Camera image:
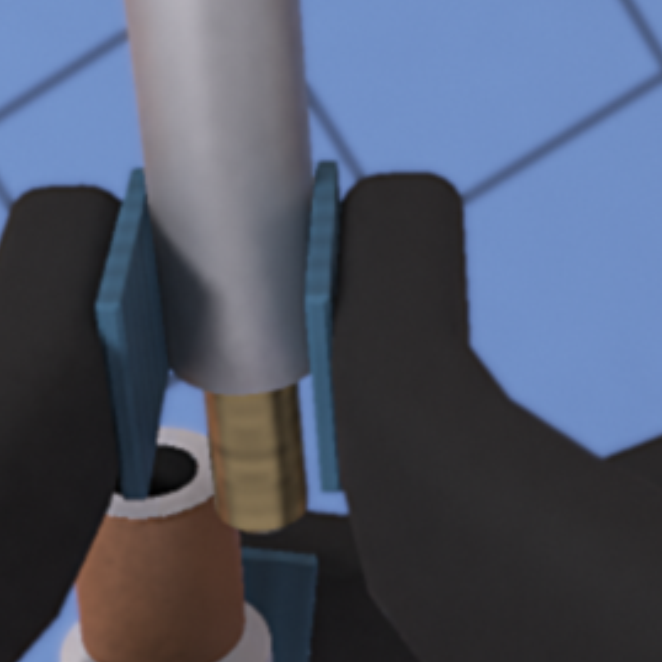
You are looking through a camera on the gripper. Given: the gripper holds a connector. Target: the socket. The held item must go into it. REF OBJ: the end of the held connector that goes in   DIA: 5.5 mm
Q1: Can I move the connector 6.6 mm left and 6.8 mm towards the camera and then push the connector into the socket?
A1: Not yet. That move goes the wrong way. Shift the connector 6.6 mm left and 6.8 mm away from the camera. Then push it straight in.
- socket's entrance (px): (148, 470)
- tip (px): (263, 515)
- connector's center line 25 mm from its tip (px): (224, 122)
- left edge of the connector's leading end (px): (230, 518)
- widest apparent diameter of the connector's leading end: 66 px
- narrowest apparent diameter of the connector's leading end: 37 px
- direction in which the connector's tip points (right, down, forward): [0.04, 0.85, 0.53]
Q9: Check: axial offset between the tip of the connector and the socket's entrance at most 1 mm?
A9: yes
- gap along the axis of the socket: 0.7 mm
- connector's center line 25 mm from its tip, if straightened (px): (238, 121)
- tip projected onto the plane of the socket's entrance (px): (264, 524)
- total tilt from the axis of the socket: 1.6°
